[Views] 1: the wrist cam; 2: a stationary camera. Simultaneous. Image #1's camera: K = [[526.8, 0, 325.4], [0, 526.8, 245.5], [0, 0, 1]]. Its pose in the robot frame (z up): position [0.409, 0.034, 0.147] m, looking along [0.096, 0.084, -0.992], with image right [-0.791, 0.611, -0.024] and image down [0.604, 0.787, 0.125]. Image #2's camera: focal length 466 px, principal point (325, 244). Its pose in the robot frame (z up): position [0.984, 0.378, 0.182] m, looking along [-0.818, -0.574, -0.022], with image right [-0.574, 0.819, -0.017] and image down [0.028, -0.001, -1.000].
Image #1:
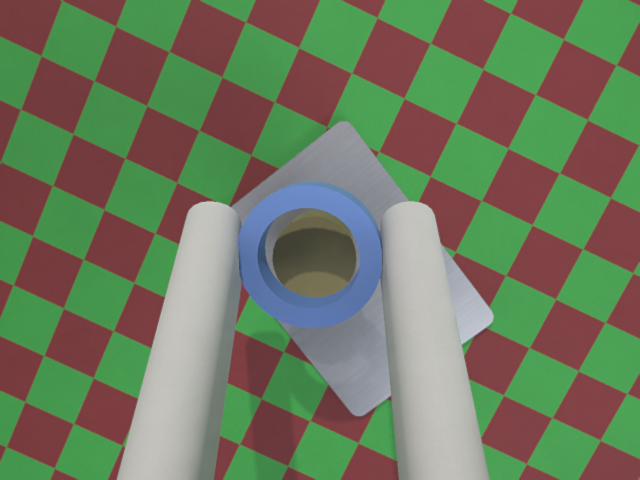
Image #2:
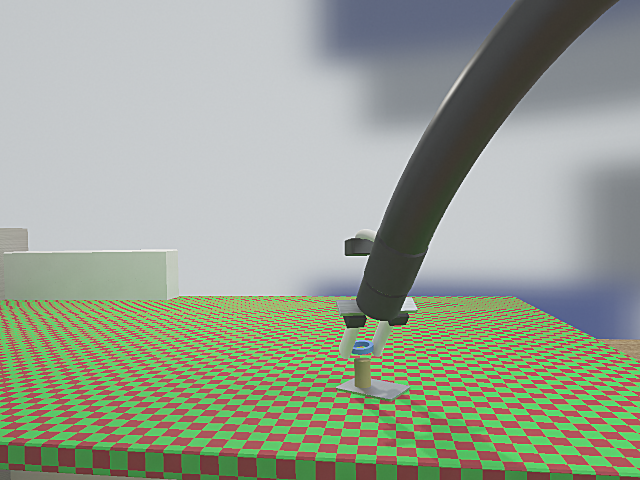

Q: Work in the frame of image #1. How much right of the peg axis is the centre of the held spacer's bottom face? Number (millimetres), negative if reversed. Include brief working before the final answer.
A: Leading end at (313, 250), peg at (314, 258)
Gap along the axis ≈ 12.5 mm
Pushed straight on, it lands at (315, 244)
Its miss has a component of 1.0 px right
Scale that way ≈ 3.68 px/mm
Offset = 1.0 / 3.68 = 0.3 mm
Final answer: 0.3
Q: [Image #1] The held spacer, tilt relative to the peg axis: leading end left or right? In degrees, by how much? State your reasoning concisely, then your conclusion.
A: Leading end at (313, 250)
10 mm back along its center line: (306, 261)
If it were straight, that would be at (310, 256)
The difference has a component of 4.3 px left
At about 4.36 px/mm, that's 4.3 / 4.36 = 1.0 mm
Its rear end leans asin(1.0 / 10) = 6° that way, so its leading end points right
Final answer: right, 6°
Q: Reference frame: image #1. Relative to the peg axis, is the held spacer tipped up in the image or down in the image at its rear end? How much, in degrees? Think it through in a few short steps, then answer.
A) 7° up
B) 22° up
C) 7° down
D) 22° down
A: Leading end at (313, 250)
10 mm back along its center line: (306, 261)
If it were straight, that would be at (310, 256)
The difference has a component of 5.0 px down in the image
At about 4.31 px/mm, that's 5.0 / 4.31 = 1.2 mm
Its rear end leans asin(1.2 / 10) = 7° that way, so its leading end points up in the image
Final answer: C
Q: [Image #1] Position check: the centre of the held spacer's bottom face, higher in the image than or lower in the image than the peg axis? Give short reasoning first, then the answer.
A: Leading end at (313, 250), peg at (314, 258)
Gap along the axis ≈ 12.5 mm
Pushed straight on, it lands at (315, 244)
Its miss has a component of 14.0 px up in the image
Scale that way ≈ 3.64 px/mm
Offset = 14.0 / 3.64 = 3.8 mm
Final answer: higher
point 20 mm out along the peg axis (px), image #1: (310, 271)
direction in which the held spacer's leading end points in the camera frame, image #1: [0.12, -0.24, 0.96]
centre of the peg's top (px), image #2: (362, 359)
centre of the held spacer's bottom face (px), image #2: (361, 349)
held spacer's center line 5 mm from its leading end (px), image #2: (361, 346)
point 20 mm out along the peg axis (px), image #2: (362, 345)
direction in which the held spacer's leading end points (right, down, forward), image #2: [0.08, 0.98, 0.16]
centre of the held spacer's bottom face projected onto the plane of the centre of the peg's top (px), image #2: (361, 358)
